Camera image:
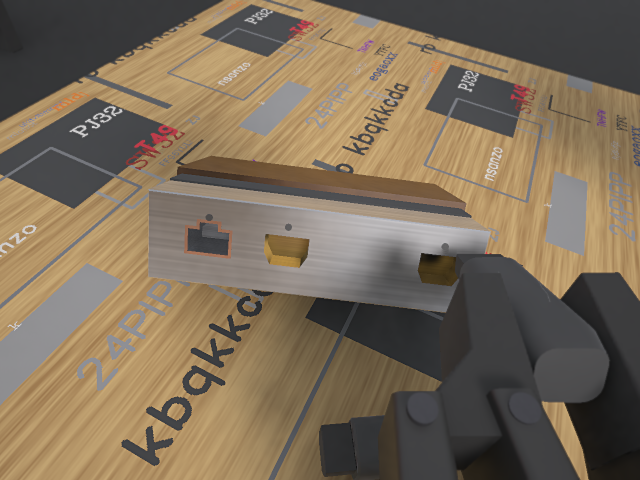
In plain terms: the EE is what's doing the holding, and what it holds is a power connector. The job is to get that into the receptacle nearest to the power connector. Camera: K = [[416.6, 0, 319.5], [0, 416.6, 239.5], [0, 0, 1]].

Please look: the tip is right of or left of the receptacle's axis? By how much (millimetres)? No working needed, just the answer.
Right, 9 mm
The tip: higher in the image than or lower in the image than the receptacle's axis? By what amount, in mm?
Higher, 3 mm
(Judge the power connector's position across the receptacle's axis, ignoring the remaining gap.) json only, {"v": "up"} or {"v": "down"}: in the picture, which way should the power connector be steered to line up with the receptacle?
{"v": "down"}
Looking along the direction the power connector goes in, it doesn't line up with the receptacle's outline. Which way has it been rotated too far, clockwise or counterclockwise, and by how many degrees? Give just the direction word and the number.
counterclockwise 8
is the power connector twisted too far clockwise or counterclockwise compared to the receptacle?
counterclockwise
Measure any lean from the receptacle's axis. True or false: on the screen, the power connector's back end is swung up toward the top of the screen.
False
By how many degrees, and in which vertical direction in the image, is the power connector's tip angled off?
3° up
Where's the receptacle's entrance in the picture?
[439, 270]
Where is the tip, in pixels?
[476, 268]
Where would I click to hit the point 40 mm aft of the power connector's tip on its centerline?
[547, 350]
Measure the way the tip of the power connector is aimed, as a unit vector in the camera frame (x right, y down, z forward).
[0.02, -0.33, 0.95]
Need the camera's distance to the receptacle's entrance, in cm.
12.7 cm
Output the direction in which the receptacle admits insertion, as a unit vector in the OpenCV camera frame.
[0.01, -0.28, 0.96]
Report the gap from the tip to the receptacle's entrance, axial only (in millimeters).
5 mm
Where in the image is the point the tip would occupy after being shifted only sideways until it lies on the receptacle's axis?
[444, 276]
